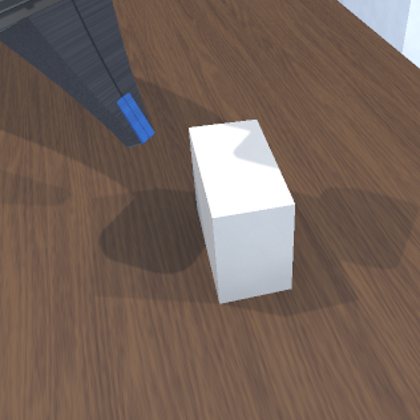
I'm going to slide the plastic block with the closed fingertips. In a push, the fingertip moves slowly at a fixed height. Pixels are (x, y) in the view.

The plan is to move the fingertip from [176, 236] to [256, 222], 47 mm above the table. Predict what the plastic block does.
It slides, and turns counterclockwise by about 30° (seen from above).

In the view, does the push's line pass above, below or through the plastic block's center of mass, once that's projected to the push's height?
Below it

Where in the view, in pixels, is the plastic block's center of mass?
[239, 206]

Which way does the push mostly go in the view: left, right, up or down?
right
